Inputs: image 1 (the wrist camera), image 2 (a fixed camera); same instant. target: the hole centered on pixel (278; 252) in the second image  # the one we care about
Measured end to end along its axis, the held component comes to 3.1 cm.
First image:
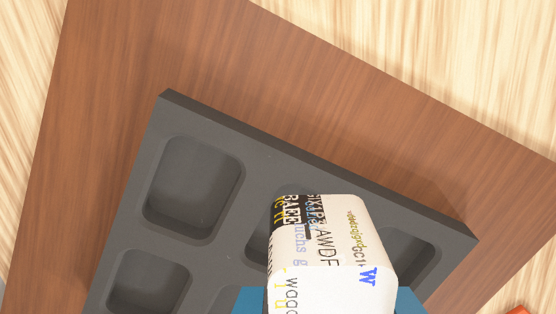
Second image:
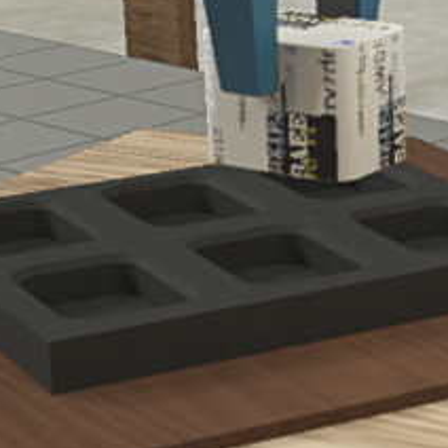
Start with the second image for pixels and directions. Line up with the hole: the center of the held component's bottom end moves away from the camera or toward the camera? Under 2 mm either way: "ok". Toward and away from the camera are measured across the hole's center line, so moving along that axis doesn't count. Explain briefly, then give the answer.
The second image: leading end at (307, 157), hole at (278, 252)
The first image: leading end at (316, 250), hole at (292, 236)
Let g be the gap along the axis, d the offset away from the second image's camera, and s the offset to the right in the second image
s ≈ 8.1 mm
In the second image it looks 22.2 mm out along the axis: 0.96 g + 0.29 d = 22.2
In the first image it looks 7.4 mm across the axis (right is positive): -0.82 d - 0.57 s = 7.4
Solving: g = 27.6 mm, d = -14.7 mm
=> Away

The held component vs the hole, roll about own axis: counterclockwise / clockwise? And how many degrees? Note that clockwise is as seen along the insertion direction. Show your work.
Across its leading end, its midline runs from (237, 146) to (380, 169)
Matched to the hole, that would run from (269, 139) to (349, 177)
So it's rolled about 27° counterclockwise
=> Counterclockwise, 27 deg

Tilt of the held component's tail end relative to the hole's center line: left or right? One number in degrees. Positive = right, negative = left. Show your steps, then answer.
Leading end at (307, 157)
30 mm back along its center line: (303, 33)
If it were straight, that would be at (303, 33)
The difference has a component of 0.0 px right
At about 4.3 px/mm, that's 0.0 / 4.3 = 0.0 mm
Its tail end leans asin(0.0 / 30) = 0° that way
=> 0

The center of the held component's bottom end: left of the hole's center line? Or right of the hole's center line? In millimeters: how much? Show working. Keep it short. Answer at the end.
Leading end at (307, 157), hole at (278, 252)
Gap along the axis ≈ 27.6 mm
Pushed straight in, it lands at (312, 269)
Its miss has a component of 33.4 px right
Scale that way ≈ 4.12 px/mm
Offset = 33.4 / 4.12 = 8.1 mm
=> Right, 8.1 mm

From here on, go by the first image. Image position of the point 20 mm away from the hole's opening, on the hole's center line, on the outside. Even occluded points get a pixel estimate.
(294, 270)

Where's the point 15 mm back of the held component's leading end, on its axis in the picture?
(321, 284)

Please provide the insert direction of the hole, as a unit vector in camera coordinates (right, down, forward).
[0.00, -0.41, 0.91]

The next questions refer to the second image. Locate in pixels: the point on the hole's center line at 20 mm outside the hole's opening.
(274, 174)

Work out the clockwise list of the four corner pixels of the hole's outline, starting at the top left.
(186, 241), (294, 223), (373, 264), (259, 285)

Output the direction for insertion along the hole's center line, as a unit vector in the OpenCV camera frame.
[0.01, 0.95, 0.30]

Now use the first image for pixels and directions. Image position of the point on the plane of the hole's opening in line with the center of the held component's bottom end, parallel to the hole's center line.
(309, 204)
